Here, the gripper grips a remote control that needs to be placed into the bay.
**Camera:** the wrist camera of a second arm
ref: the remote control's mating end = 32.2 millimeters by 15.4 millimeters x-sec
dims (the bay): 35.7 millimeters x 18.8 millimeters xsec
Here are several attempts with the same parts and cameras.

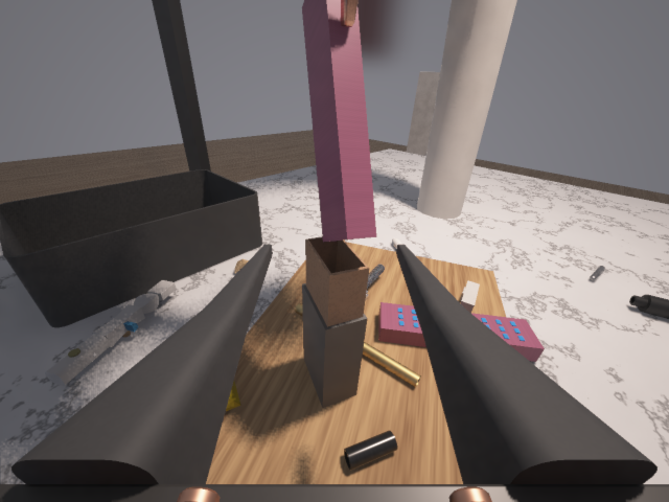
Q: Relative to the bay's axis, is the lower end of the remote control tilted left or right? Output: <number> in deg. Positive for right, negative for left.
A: 9
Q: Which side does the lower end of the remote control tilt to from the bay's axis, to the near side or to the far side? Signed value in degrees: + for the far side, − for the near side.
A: -29
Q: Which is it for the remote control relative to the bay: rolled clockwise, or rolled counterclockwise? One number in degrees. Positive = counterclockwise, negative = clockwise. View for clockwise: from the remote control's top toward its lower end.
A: 1
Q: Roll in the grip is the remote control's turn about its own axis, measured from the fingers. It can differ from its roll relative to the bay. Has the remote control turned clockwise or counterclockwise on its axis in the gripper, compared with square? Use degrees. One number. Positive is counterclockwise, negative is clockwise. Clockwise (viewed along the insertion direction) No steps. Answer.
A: -1
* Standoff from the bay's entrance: 10 mm

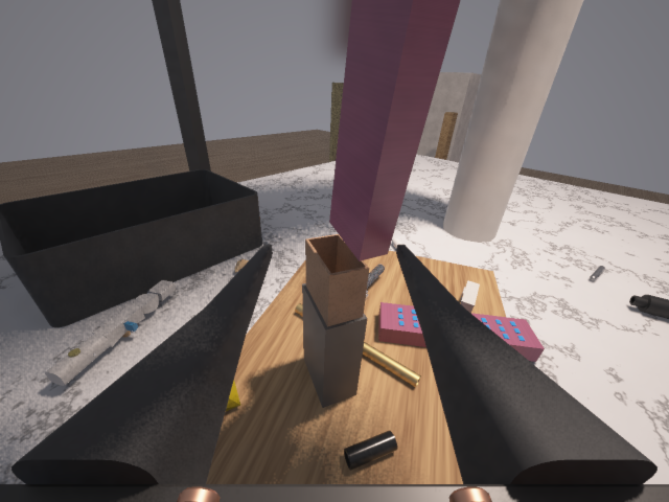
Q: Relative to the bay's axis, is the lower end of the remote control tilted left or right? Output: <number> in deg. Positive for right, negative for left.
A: -4
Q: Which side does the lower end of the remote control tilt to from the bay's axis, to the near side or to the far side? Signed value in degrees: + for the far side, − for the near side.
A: 8
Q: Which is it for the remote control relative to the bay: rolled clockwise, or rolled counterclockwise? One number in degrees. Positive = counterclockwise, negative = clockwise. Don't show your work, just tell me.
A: 3
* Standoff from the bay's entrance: 14 mm

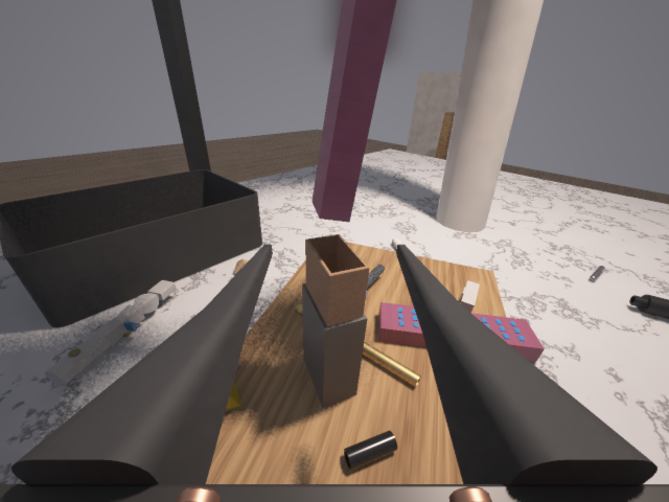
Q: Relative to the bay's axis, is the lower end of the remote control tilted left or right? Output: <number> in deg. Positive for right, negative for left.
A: -8
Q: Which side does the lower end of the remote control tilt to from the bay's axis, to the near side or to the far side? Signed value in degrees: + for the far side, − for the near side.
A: -8
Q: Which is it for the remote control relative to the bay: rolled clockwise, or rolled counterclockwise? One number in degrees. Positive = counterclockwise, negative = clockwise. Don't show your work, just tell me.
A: -13
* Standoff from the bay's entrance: 19 mm

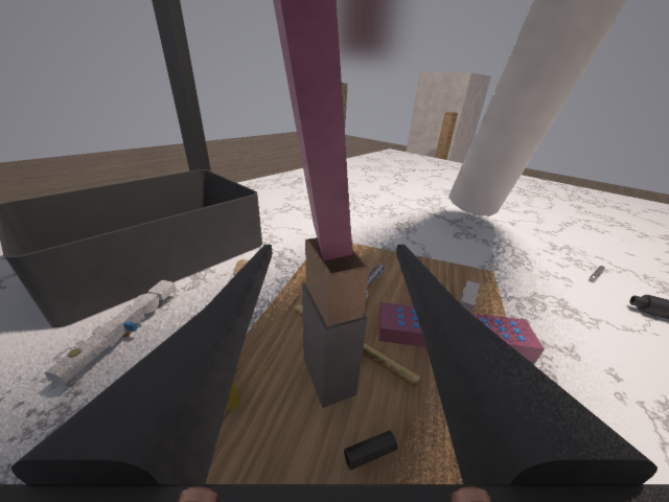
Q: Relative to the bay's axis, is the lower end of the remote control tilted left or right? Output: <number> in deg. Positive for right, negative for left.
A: 7
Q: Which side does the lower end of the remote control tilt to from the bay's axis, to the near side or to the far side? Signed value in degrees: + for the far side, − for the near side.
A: 12
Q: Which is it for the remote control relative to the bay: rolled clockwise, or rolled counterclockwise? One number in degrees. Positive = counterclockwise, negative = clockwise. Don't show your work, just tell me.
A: -10
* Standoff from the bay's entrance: 5 mm

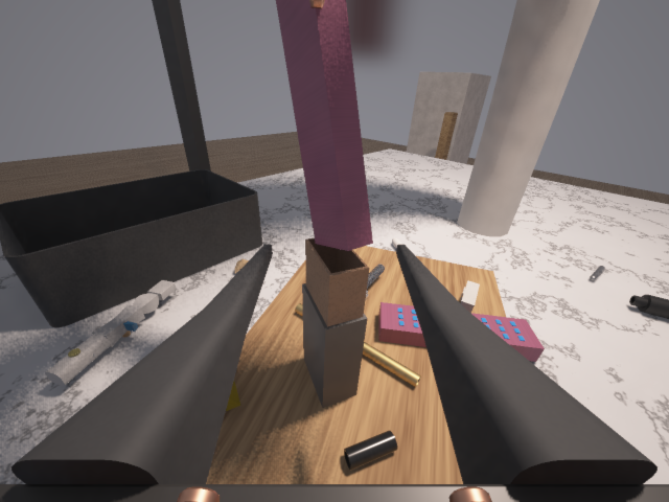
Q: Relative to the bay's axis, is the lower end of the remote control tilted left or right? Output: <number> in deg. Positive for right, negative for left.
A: 11
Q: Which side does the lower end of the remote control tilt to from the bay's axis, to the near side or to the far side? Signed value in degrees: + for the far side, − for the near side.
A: -17
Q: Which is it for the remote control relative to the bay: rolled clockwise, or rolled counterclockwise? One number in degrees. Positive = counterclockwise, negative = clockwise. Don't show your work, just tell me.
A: 11
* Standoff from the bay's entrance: 6 mm

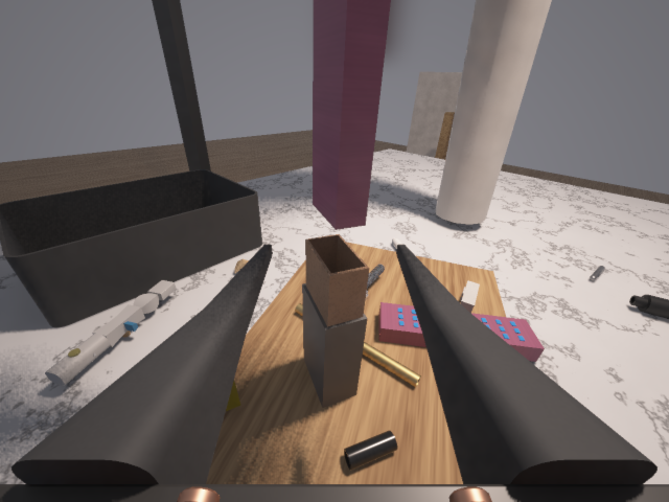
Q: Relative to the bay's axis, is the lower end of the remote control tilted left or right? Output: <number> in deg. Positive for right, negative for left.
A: 0
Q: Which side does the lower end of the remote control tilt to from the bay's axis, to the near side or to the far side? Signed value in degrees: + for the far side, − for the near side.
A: 0
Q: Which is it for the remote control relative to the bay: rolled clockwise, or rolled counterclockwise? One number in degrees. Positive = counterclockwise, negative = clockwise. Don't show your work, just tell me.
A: 0
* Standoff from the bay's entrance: 22 mm

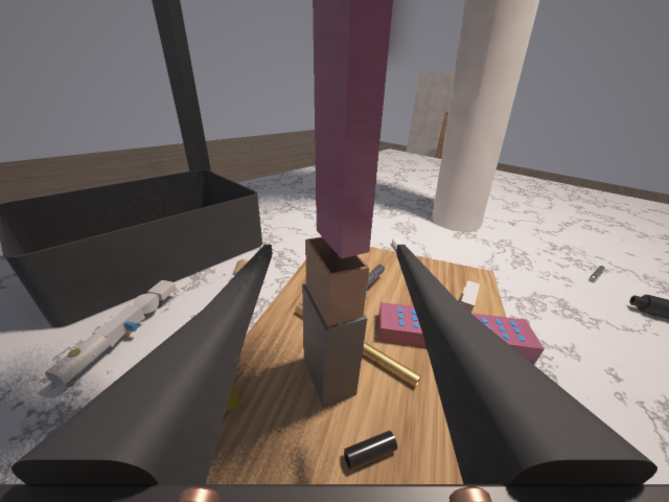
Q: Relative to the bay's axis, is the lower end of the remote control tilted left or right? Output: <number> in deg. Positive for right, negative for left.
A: 2
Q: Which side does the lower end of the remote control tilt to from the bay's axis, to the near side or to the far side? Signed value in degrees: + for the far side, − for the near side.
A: -1
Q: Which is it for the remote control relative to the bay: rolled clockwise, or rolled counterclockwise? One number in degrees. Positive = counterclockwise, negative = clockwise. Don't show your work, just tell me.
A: 2
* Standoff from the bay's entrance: 8 mm

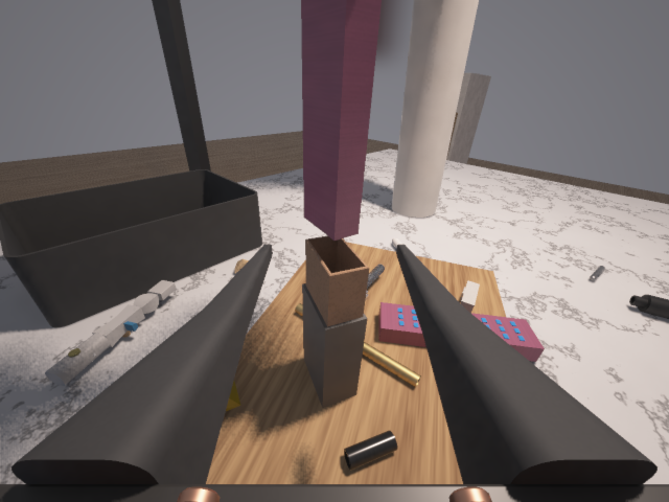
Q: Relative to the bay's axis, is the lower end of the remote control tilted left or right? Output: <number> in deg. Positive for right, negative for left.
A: 0
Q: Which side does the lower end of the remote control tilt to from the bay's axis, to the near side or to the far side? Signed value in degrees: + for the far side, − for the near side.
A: 0
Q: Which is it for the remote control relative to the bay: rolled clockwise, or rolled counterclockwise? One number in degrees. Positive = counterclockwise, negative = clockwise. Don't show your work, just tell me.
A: 11
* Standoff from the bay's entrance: 11 mm
